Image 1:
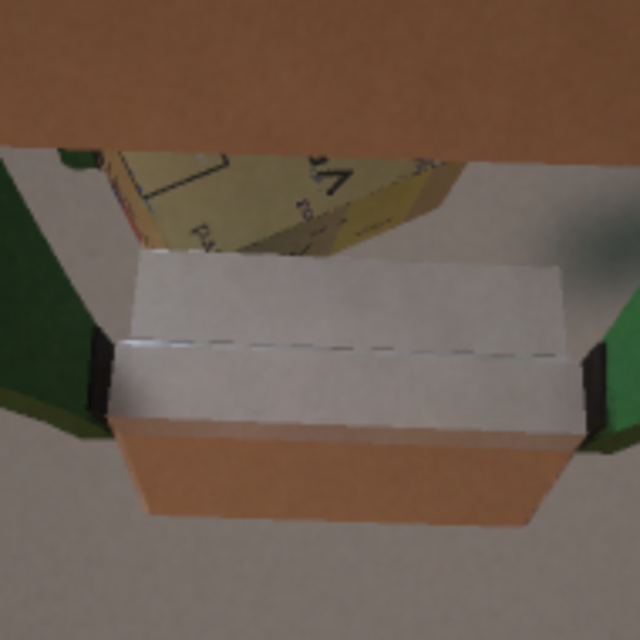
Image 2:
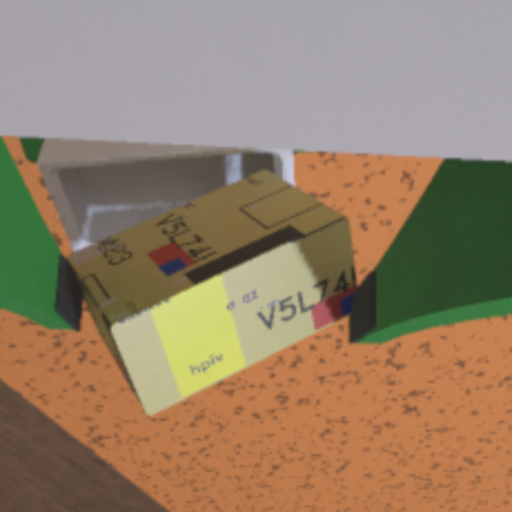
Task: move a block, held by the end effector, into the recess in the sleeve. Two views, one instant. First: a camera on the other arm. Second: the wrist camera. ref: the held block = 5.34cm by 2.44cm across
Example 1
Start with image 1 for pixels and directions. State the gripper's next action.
Swing the block's rear end 28.6° right and 18.2° away from the camera, pivoting on its leading end. Turn it 3.2° clockwise, as seen from its rear end. Move the block 4.1 mm right and 1.8 mm toward the camera. Then push it straight in.
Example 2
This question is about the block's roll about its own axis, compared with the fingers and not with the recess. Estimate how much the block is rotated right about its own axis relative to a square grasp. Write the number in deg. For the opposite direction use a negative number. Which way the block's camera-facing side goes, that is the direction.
17.4
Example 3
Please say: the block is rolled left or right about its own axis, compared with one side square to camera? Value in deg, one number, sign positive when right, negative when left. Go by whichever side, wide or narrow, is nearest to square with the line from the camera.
17.5
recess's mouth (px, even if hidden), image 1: (346, 314)
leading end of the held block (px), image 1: (323, 238)
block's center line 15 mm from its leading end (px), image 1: (283, 161)
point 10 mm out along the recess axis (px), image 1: (347, 262)
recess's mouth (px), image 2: (171, 205)
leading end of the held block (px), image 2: (183, 254)
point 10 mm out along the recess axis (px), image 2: (168, 232)
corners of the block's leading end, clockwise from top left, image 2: (64, 255), (267, 167), (284, 252), (100, 338)
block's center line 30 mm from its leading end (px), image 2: (237, 307)
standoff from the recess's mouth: 16.0 mm
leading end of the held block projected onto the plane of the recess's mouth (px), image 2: (187, 210)
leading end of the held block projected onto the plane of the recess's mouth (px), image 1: (321, 320)
